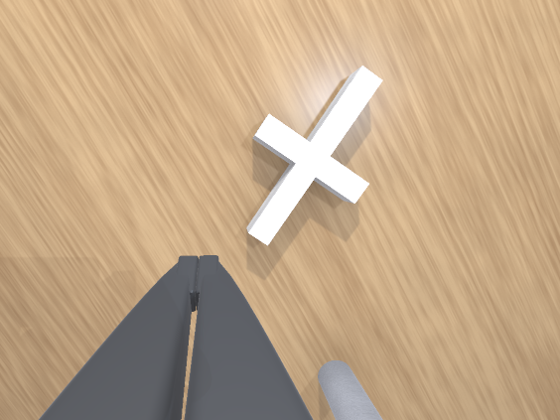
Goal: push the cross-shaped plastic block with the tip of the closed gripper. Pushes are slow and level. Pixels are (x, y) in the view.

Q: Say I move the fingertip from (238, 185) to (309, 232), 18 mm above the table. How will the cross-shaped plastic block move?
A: It slides, and turns counterclockwise by about 35° (seen from above).
